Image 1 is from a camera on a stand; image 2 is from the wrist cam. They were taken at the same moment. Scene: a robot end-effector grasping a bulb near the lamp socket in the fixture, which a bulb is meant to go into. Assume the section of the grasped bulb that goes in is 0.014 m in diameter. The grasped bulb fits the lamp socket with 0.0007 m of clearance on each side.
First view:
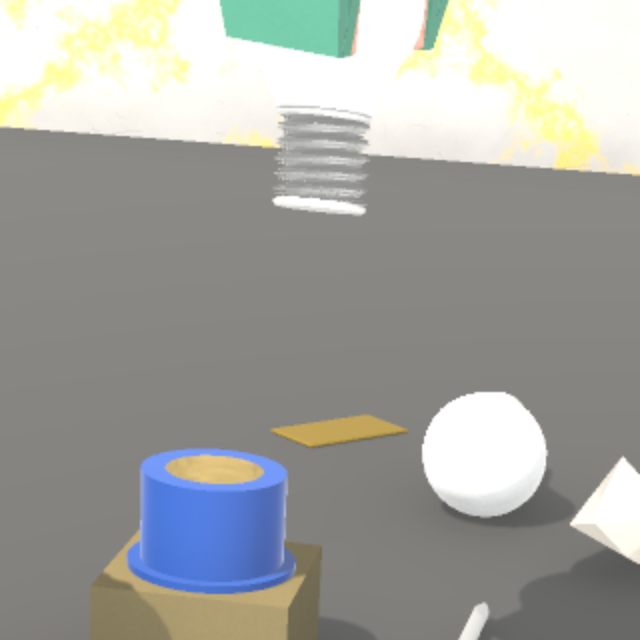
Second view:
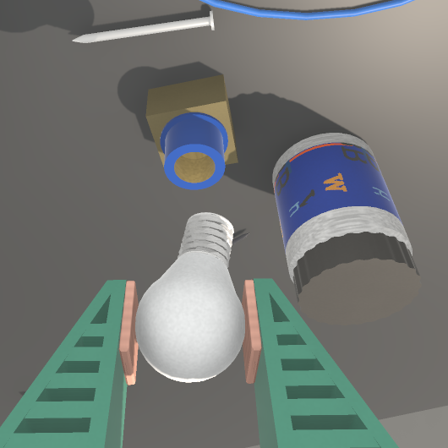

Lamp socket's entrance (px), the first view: (214, 469)
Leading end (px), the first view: (319, 209)
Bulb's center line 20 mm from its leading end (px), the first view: (327, 69)
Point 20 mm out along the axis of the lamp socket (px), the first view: (218, 346)
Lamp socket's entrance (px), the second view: (194, 167)
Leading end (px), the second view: (210, 226)
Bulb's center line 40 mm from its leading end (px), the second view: (182, 361)
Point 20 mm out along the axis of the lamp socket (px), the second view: (195, 206)
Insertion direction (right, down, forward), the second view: [-0.01, -0.73, 0.68]
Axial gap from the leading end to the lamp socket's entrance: 44.2 mm
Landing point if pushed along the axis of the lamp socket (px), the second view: (205, 130)
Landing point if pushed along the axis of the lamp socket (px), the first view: (305, 494)

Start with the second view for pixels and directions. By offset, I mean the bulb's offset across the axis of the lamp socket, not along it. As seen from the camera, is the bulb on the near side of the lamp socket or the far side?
near

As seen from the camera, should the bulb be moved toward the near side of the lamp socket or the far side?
far

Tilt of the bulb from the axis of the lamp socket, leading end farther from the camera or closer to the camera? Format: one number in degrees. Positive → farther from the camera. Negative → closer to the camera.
-4

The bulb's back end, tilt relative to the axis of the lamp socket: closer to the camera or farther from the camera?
Farther

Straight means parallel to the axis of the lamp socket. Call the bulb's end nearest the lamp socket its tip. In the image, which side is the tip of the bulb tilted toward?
Right

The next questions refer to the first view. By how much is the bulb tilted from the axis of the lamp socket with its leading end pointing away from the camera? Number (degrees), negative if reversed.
-12

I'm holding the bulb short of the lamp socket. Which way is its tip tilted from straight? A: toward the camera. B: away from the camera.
A
